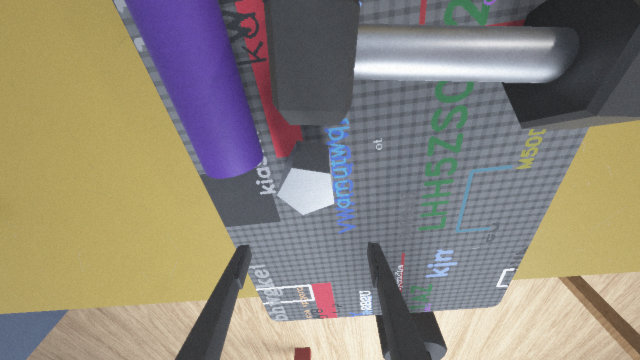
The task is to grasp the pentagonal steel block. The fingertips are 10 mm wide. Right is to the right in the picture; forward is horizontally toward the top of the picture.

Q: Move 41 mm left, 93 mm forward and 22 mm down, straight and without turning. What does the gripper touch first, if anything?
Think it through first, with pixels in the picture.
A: Path of the gripper's tip: (308, 248) to (211, 64)
Height above the table: 71 mm to 49 mm
After 75 mm, a finger hits the dumbbell at (318, 116).
Answer: The dumbbell

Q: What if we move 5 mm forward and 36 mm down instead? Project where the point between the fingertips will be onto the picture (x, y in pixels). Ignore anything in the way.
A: (310, 202)

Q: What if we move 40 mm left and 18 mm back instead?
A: (244, 268)

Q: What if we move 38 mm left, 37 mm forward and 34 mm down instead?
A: (247, 163)

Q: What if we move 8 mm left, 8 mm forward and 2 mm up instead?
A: (292, 241)

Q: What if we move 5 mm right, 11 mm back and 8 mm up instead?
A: (317, 272)

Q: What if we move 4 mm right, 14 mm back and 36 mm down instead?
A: (316, 221)

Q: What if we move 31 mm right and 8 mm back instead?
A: (362, 257)
